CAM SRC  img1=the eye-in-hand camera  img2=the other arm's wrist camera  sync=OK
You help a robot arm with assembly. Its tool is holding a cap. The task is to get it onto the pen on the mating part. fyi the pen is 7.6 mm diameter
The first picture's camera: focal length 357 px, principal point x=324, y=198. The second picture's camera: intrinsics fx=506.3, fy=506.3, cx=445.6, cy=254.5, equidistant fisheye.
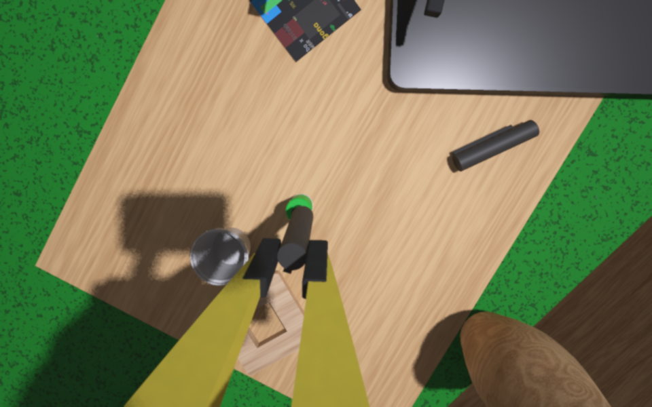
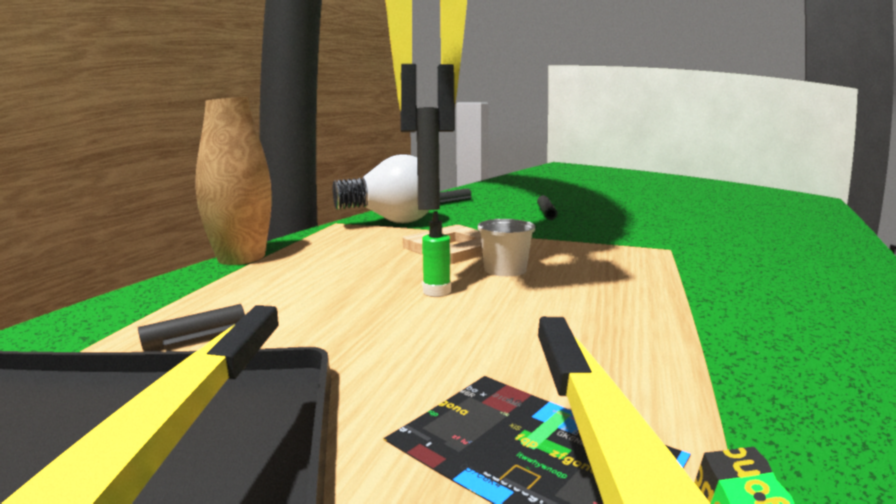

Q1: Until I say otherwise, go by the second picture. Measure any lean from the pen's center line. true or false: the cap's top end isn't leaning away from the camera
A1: false
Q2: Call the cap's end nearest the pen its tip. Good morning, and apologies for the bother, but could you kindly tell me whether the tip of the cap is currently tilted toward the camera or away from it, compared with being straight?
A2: Toward
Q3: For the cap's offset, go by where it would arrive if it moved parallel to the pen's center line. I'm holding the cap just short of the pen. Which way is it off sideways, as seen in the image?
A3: Left.
